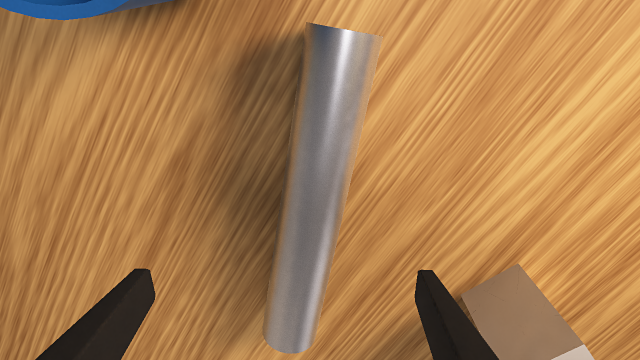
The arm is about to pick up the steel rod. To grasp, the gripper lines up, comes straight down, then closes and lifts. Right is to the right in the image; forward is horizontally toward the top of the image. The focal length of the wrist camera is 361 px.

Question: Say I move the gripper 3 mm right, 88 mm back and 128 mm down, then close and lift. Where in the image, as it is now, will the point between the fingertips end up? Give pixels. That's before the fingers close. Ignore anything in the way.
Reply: (311, 263)

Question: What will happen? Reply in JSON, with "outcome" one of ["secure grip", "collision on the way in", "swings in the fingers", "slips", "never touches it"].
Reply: {"outcome": "swings in the fingers"}
